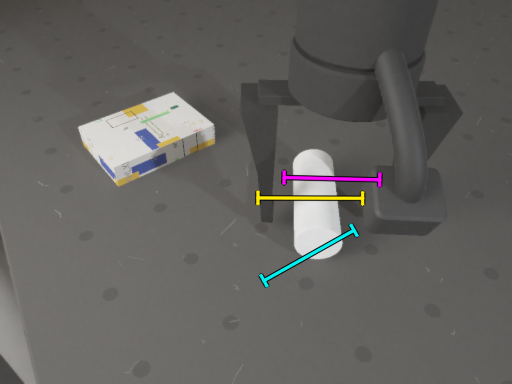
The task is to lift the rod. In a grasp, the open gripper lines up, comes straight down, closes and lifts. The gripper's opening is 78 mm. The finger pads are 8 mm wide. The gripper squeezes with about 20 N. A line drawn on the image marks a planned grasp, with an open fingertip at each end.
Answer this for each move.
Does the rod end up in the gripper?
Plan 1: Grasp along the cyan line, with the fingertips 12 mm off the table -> No.
